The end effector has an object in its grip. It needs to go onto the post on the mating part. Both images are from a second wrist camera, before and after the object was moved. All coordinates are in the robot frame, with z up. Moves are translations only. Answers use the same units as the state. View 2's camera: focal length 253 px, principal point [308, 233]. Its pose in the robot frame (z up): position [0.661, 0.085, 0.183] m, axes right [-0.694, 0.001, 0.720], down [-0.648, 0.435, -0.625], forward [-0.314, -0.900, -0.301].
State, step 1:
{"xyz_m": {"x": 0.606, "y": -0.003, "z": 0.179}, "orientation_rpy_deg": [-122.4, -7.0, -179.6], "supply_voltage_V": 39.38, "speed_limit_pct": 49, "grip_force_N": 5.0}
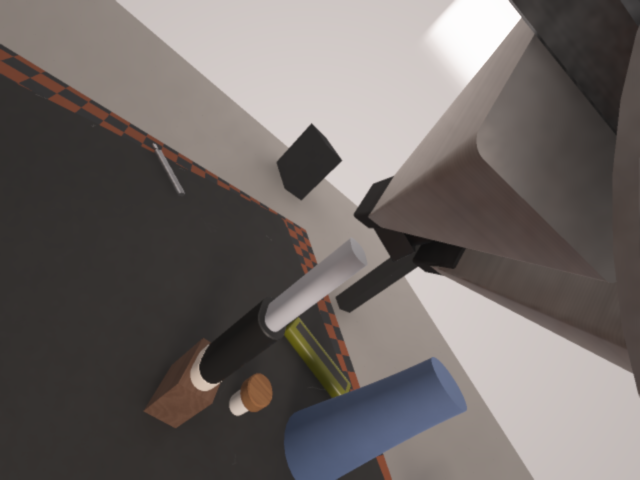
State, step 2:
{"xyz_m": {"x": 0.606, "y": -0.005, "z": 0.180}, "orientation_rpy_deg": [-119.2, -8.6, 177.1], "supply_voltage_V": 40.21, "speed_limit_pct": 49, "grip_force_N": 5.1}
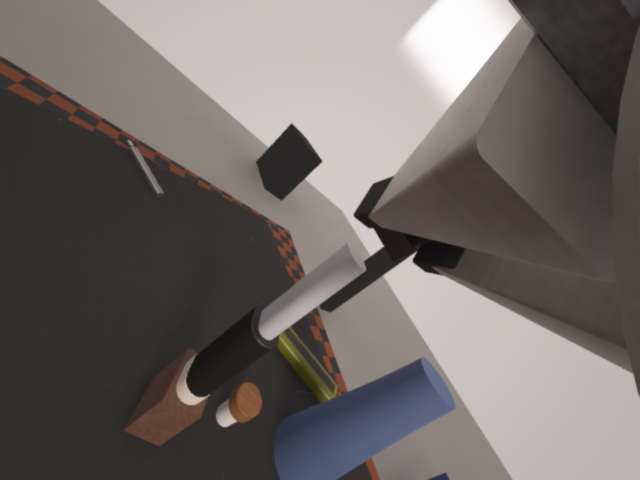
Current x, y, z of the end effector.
{"x": 0.606, "y": -0.005, "z": 0.180}
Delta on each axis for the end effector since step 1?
{"x": 0.000, "y": -0.002, "z": 0.001}
